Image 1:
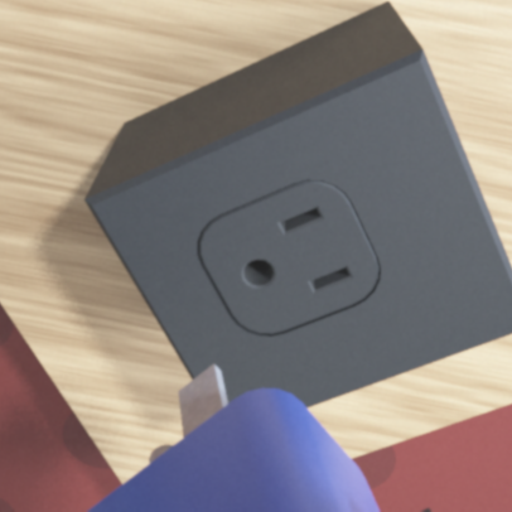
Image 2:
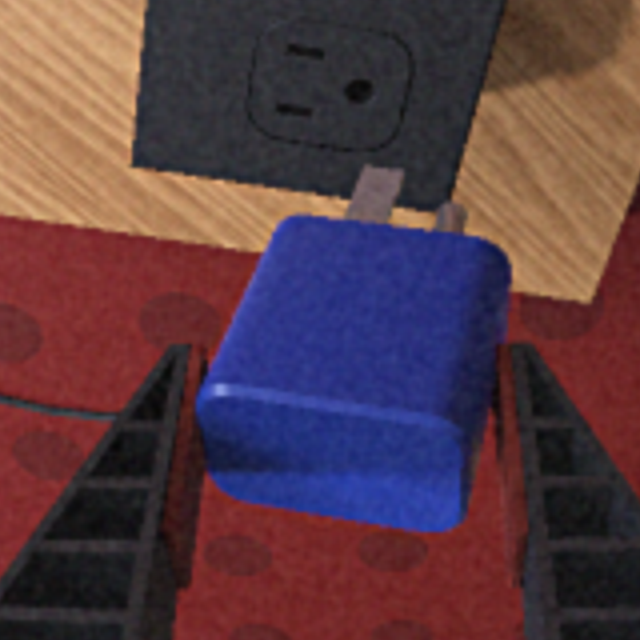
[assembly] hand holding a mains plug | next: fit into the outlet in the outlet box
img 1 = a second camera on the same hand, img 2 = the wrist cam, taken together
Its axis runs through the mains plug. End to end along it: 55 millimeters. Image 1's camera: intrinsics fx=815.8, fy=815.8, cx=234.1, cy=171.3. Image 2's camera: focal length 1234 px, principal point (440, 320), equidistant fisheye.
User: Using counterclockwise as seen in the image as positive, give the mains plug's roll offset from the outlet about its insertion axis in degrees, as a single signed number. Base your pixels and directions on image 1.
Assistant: 11
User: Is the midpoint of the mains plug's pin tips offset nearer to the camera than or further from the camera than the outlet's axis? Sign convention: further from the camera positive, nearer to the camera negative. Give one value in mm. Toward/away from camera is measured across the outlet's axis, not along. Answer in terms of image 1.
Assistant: 8.8
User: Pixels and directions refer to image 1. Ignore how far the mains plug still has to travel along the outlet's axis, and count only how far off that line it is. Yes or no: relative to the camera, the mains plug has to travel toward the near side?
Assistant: Yes
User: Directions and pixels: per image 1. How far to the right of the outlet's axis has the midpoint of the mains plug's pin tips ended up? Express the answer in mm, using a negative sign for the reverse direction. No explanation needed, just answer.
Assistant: -12.7
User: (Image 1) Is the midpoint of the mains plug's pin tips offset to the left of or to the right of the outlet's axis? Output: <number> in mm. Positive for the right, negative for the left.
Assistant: -12.7
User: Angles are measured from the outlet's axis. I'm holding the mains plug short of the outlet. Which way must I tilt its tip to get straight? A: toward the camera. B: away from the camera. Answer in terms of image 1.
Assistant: A
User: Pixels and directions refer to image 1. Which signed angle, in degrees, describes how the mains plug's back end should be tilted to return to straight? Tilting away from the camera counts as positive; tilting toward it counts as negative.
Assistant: +8°
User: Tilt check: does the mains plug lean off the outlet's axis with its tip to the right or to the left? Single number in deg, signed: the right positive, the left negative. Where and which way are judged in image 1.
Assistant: -9
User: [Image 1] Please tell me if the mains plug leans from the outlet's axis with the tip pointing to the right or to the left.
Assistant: Left
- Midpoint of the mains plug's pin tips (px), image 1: (198, 432)
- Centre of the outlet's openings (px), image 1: (288, 261)
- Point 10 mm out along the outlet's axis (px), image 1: (290, 290)
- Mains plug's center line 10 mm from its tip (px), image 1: (204, 476)
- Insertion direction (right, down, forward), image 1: [0.04, -0.38, 0.92]
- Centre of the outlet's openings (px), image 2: (329, 87)
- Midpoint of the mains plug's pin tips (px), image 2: (417, 207)
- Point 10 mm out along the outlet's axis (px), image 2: (326, 116)
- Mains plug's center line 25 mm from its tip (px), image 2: (382, 310)
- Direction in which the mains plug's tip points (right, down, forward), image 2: [0.18, -0.66, 0.73]
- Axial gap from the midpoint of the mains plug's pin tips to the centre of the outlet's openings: 34.9 mm
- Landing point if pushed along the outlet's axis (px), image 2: (414, 92)
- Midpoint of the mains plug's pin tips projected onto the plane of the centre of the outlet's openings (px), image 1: (215, 301)
